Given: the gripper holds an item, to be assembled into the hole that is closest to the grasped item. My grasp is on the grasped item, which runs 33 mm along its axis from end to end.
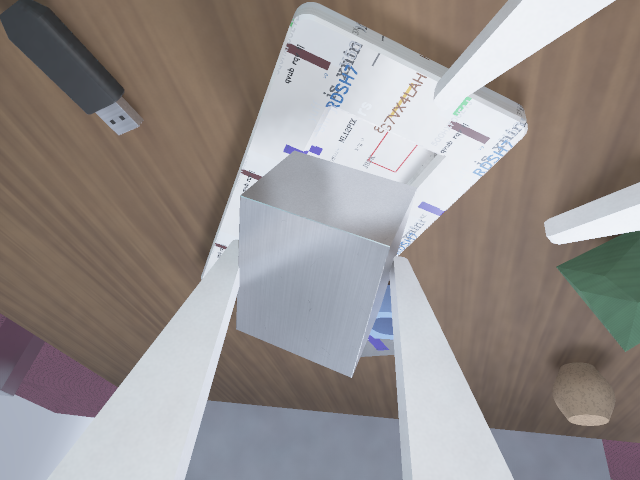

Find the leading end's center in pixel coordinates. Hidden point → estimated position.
(340, 234)

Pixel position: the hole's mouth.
(353, 181)

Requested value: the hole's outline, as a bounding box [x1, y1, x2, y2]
[283, 110, 437, 234]

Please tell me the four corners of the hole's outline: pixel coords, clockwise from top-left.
(331, 110), (437, 157), (370, 234), (283, 201)

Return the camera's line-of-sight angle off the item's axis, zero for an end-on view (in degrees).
37°

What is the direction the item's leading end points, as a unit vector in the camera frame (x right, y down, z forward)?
[0.37, -0.51, 0.78]

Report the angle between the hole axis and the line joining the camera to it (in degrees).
45°

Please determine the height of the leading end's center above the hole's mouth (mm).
30 mm

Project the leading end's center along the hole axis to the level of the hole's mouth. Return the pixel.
(350, 173)

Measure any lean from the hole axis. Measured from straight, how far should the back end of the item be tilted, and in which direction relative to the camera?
18°, away from the camera

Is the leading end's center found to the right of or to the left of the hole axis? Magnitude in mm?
left, 2 mm

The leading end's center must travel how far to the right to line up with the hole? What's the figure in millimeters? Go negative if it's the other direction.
2

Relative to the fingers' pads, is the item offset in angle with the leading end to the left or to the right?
right

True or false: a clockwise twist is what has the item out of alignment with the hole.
False

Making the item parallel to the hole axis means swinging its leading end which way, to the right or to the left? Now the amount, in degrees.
left, 14°

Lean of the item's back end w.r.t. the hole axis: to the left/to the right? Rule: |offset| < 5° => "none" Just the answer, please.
left

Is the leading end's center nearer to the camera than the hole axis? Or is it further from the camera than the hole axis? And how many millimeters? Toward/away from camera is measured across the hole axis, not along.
nearer, 4 mm

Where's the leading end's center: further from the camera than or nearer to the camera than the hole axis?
nearer
